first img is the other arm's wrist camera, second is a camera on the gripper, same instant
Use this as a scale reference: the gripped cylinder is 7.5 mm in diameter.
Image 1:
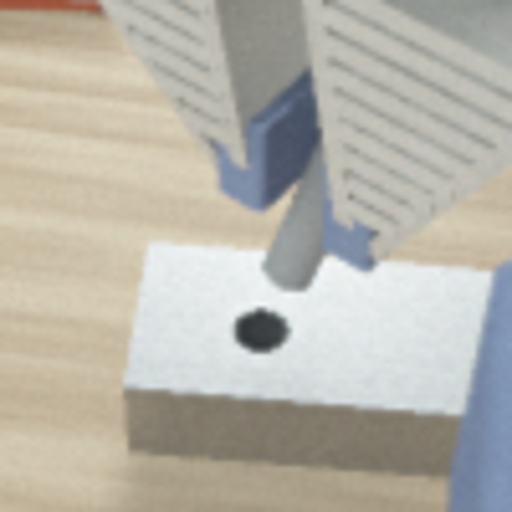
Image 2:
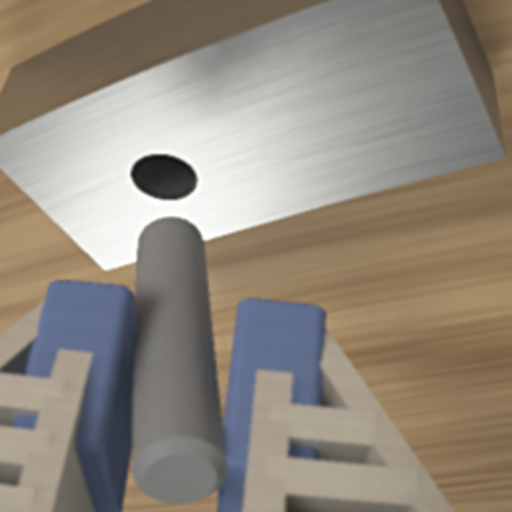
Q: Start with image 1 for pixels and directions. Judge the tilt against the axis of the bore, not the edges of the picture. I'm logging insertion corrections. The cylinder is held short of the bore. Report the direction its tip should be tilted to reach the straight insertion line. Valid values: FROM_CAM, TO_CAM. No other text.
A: FROM_CAM
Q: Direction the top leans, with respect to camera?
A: Away from the camera.
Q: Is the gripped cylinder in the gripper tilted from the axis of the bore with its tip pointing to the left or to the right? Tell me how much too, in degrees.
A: left, 19°
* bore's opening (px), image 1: (261, 330)
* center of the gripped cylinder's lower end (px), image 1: (284, 278)
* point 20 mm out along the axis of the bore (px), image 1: (262, 234)
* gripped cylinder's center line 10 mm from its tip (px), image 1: (310, 223)
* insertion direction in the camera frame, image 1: [-0.06, 0.61, 0.79]
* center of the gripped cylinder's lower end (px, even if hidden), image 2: (170, 241)
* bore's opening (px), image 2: (164, 177)
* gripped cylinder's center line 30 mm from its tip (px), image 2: (177, 428)
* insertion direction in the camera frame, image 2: [0.07, -0.85, 0.51]
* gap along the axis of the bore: 11 mm
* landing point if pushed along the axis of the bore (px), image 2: (184, 169)
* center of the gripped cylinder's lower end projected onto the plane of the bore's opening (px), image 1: (283, 331)
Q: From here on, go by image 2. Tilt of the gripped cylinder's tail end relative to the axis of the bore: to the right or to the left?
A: right
